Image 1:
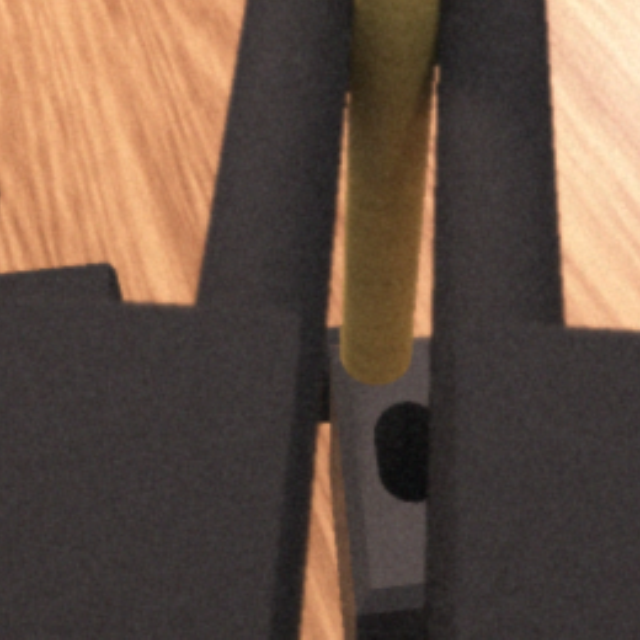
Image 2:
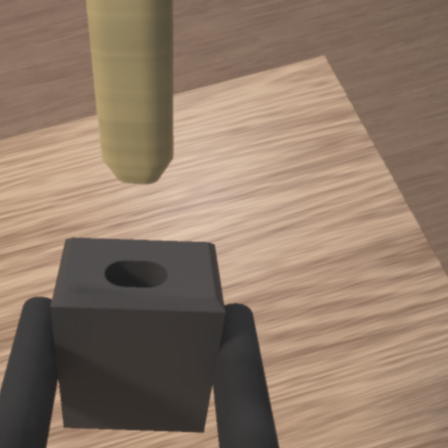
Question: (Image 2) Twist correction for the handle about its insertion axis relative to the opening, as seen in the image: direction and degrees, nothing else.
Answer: counterclockwise 12.4°
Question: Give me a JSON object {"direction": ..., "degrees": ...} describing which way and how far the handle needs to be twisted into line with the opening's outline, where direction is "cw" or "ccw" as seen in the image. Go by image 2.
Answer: {"direction": "ccw", "degrees": 12.4}
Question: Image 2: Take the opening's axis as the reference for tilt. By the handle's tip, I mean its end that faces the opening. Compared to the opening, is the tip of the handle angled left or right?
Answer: Right.
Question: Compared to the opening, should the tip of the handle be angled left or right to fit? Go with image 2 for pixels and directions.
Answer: Left.
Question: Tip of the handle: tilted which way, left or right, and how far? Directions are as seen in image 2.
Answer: 4.1° to the right
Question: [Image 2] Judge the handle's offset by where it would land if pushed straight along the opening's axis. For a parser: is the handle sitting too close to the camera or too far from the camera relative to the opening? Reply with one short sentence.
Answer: It is too close to the camera.
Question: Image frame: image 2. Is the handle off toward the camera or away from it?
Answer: toward
